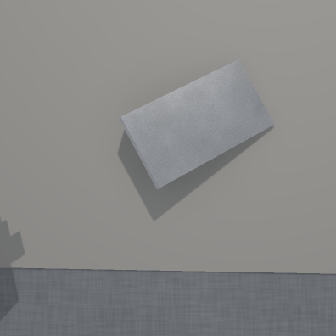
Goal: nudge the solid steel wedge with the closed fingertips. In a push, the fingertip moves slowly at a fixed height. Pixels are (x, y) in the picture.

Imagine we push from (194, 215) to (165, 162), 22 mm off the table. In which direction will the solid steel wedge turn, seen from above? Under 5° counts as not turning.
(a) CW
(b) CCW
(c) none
a

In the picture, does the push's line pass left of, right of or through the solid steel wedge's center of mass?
Left of it

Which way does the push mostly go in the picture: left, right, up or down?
up
